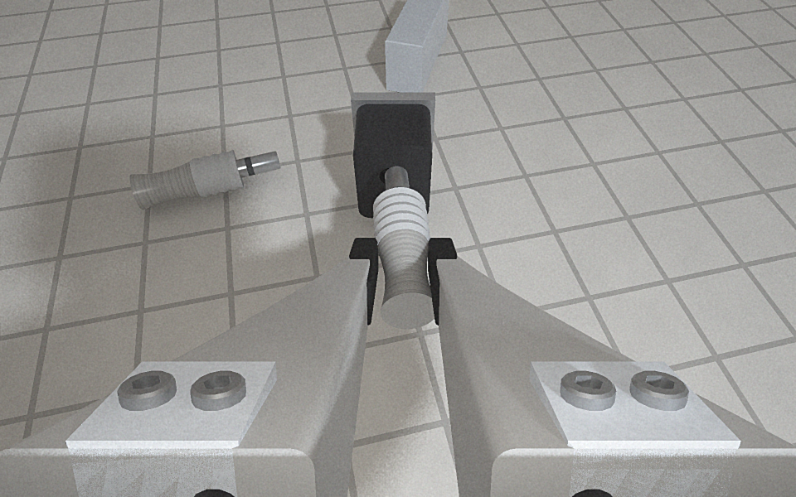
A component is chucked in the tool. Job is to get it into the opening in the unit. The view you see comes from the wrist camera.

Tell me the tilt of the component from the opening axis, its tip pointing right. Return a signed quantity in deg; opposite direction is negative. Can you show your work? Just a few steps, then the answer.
Tip at (396, 175)
50 mm back along its center line: (406, 277)
If it were straight, that would be at (394, 292)
The difference has a component of 10.9 px right
At about 3.32 px/mm, that's 10.9 / 3.32 = 3.3 mm
Its back end leans asin(3.3 / 50) = 4° that way, so its tip points left
=> -4

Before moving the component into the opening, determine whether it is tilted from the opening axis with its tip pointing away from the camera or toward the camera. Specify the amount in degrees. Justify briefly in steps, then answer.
If it were straight, the component would be seen about 45° from end-on
It's seen about 37° from end-on
Its back end leans 45 - 37 = 8° toward the camera, so its tip points away from the camera
=> 8° away

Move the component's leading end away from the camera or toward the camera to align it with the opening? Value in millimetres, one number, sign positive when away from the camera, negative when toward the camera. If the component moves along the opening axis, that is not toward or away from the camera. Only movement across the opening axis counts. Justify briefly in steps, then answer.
Tip at (396, 175), opening at (391, 176)
Gap along the axis ≈ 11.0 mm
Pushed straight in, it lands at (396, 153)
Its miss has a component of 22.7 px toward the camera
Scale that way ≈ 1.89 px/mm
Offset = 22.7 / 1.89 = 12.0 mm
=> +12.0

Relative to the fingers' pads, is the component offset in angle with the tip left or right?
left
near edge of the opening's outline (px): (391, 167)
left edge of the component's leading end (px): (385, 175)
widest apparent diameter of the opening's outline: 24 px
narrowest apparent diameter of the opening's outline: 17 px
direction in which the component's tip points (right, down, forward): [-0.07, -0.71, 0.70]
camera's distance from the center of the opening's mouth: 21.0 cm
